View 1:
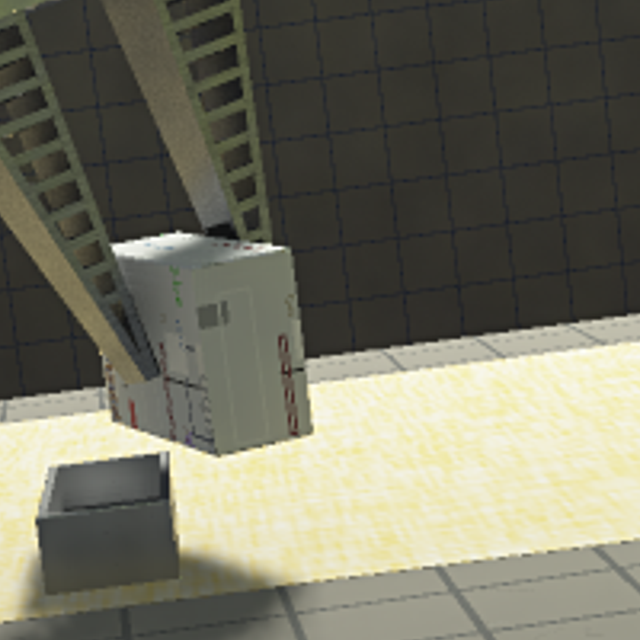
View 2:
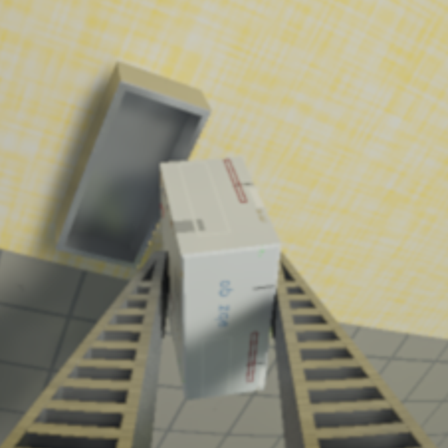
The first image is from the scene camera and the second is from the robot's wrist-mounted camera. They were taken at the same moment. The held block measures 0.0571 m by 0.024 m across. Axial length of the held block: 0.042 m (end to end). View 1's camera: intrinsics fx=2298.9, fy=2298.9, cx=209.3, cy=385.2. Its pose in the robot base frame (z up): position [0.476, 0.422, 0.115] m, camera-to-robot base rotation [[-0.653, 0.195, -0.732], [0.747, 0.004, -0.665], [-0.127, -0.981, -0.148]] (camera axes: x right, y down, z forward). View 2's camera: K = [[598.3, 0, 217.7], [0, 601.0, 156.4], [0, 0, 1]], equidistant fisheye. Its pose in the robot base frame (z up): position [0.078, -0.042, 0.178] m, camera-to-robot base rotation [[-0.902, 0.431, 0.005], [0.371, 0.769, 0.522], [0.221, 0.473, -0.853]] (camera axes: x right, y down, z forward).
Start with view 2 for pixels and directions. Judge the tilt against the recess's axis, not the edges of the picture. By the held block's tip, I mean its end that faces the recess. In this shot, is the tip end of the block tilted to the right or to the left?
It's tilted to the right.

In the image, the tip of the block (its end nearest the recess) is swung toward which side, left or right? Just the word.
right

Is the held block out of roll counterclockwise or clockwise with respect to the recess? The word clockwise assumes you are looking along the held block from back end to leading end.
Counterclockwise

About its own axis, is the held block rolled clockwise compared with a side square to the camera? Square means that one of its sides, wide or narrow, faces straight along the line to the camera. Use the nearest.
Yes

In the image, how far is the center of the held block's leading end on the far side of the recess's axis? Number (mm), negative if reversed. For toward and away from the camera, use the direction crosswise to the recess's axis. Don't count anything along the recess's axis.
19.1

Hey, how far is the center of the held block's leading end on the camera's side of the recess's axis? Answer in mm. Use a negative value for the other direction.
-19.1

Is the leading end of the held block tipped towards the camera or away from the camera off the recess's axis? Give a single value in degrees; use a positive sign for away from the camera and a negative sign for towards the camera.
-2

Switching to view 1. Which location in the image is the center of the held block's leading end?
(208, 429)

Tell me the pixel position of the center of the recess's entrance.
(105, 482)

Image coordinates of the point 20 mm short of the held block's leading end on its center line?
(197, 343)

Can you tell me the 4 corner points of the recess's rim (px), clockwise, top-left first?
(57, 466), (159, 453), (159, 499), (45, 514)

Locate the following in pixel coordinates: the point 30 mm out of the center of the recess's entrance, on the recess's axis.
(88, 354)

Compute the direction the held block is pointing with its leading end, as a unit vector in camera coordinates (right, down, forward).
[0.13, 0.97, 0.19]

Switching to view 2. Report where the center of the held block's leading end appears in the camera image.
(200, 236)

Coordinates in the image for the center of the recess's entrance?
(129, 184)

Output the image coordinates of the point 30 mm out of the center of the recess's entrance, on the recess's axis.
(140, 241)

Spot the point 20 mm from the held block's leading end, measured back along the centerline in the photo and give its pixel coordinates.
(212, 278)

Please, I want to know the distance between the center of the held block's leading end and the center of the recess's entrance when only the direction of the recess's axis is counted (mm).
10.2

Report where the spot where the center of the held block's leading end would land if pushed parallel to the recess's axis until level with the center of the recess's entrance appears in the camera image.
(194, 218)

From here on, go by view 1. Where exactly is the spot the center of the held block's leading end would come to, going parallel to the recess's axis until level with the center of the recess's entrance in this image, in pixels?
(214, 472)

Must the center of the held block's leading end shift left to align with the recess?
Yes

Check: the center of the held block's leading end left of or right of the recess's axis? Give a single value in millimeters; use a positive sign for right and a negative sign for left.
25.0
